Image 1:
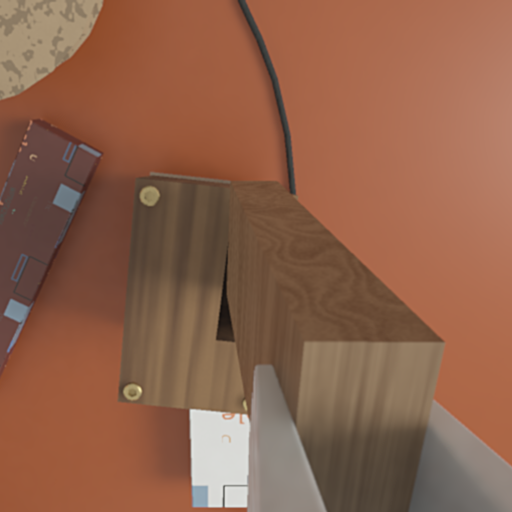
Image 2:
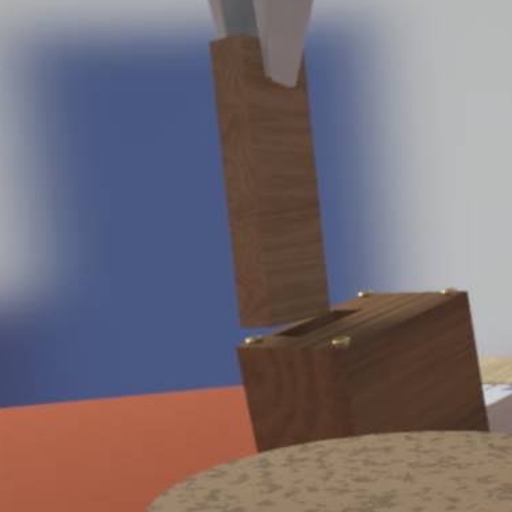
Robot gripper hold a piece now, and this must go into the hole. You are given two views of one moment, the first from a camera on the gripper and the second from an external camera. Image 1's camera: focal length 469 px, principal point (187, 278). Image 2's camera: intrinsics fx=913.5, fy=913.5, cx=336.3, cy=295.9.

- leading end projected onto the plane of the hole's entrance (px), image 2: (289, 335)
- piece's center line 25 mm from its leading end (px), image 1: (260, 263)
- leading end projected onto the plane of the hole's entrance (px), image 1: (248, 236)
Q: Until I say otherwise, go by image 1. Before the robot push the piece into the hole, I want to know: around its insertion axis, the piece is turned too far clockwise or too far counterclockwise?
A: Too far counterclockwise
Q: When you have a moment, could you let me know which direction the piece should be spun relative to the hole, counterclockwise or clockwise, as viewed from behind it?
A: Clockwise
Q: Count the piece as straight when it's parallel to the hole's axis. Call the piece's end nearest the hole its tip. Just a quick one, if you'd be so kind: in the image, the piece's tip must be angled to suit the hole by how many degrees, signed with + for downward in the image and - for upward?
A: +8°
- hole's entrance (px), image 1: (244, 289)
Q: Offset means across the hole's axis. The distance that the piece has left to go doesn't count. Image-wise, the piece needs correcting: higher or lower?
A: Lower
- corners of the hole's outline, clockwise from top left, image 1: (229, 231), (275, 236), (259, 344), (215, 340)
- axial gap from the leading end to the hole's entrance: 0.006 m
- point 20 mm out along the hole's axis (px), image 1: (251, 305)
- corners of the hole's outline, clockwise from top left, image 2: (271, 336), (334, 309), (363, 309), (300, 336)
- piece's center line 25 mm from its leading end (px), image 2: (280, 258)
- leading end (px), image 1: (250, 239)
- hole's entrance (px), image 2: (318, 322)
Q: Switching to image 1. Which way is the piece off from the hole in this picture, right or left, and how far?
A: Right, 1 mm
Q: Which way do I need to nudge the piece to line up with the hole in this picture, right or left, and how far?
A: Left, 1 mm
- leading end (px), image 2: (287, 320)
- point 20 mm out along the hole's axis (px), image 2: (309, 275)
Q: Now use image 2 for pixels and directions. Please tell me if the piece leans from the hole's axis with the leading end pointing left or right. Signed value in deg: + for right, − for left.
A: -5
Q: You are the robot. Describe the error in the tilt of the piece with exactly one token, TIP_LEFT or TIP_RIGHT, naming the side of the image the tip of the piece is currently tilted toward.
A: TIP_LEFT
